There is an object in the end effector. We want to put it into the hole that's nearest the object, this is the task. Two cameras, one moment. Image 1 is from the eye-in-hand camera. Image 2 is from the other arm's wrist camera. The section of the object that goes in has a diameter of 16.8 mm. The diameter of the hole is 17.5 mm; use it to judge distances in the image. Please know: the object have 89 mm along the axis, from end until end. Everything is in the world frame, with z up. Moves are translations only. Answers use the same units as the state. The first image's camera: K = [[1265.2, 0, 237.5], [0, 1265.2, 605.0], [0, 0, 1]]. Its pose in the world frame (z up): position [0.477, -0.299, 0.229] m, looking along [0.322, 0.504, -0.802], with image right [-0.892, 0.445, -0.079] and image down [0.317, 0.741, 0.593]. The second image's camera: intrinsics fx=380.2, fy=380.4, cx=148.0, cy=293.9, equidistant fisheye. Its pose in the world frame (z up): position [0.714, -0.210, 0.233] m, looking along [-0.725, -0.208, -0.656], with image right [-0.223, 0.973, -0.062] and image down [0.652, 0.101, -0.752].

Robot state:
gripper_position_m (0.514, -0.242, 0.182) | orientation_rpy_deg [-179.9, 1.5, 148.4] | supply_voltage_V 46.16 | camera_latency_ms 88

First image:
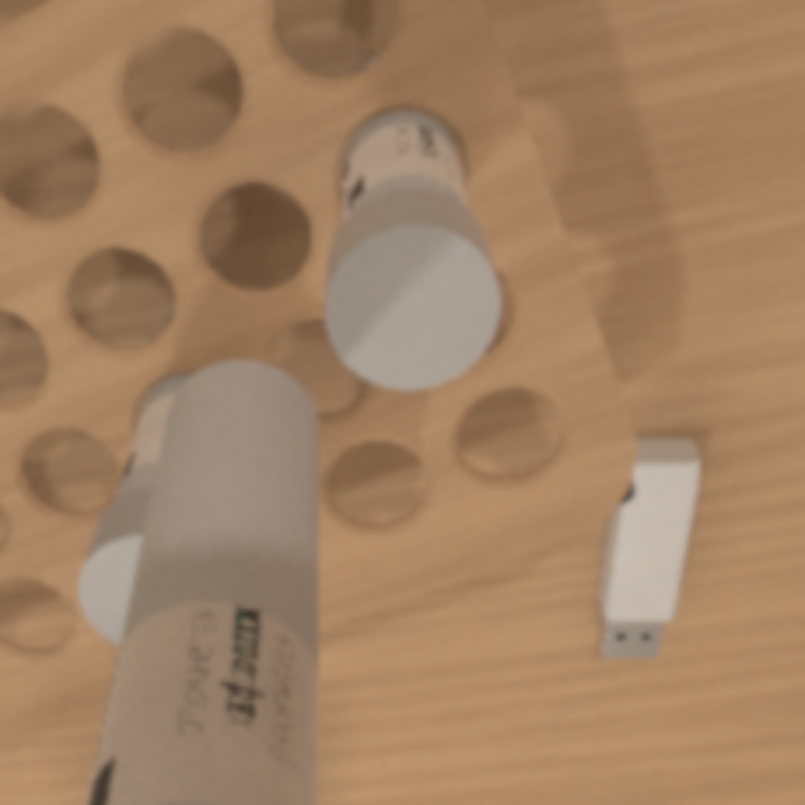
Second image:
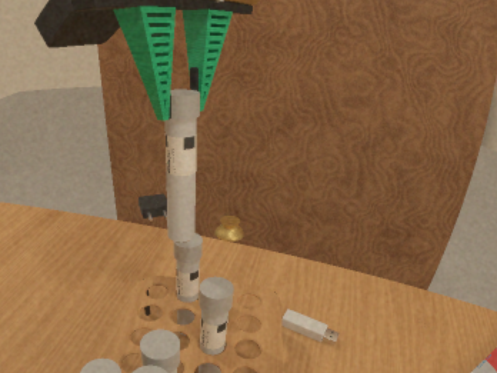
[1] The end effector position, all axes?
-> (0.514, -0.242, 0.182)
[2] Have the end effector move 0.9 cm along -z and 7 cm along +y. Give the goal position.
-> (0.514, -0.172, 0.173)
